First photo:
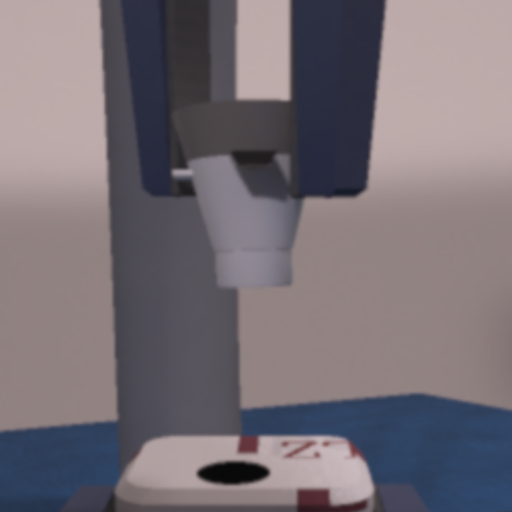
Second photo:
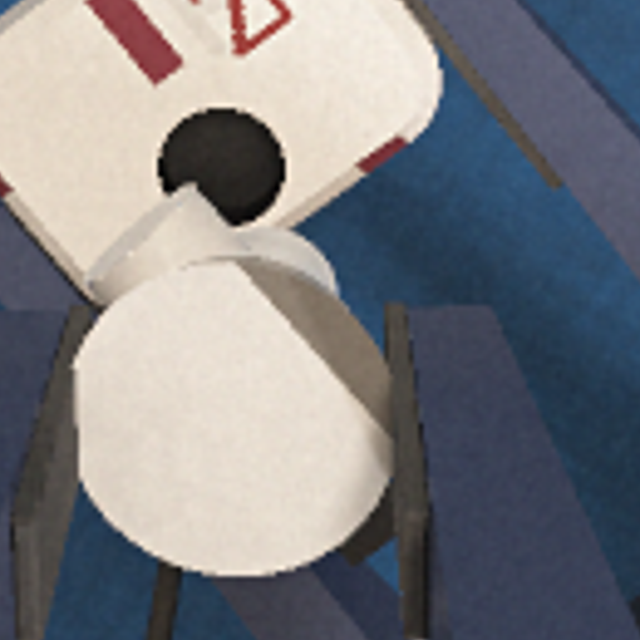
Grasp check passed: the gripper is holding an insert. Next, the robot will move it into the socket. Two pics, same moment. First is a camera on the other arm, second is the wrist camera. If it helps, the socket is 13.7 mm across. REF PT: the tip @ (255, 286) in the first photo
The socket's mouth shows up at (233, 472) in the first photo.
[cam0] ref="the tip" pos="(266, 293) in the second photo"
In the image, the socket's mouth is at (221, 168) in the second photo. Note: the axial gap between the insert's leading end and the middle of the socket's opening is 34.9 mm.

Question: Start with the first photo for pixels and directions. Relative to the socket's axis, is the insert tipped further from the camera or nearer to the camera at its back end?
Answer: further
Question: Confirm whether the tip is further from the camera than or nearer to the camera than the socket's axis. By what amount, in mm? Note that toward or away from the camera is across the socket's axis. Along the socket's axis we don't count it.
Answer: nearer, 3.5 mm
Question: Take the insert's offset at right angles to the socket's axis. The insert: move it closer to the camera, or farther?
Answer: Farther
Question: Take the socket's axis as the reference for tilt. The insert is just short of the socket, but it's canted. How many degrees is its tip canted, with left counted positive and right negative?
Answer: -2°
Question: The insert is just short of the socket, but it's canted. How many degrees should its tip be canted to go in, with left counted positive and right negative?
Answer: +2°
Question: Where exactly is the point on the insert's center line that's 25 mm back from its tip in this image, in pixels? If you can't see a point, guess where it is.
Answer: (249, 137)
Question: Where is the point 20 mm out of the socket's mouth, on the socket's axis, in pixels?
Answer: (232, 366)
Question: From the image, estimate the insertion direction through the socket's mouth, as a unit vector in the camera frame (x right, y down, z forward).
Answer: [0.00, 0.98, 0.21]
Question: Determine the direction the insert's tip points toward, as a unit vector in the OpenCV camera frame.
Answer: [0.03, 0.99, 0.13]
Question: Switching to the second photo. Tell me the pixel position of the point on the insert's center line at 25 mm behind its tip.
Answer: (236, 402)
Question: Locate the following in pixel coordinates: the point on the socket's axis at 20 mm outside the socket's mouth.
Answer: (213, 235)
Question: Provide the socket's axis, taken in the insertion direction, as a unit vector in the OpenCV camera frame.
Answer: [0.01, -0.27, 0.96]
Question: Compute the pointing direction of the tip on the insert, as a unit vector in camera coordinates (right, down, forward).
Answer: [0.08, -0.22, 0.97]
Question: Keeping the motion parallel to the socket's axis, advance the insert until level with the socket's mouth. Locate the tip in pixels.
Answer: (272, 168)
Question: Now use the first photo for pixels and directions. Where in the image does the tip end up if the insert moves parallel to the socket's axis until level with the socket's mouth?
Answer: (256, 478)
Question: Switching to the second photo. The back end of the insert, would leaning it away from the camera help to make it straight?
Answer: Yes
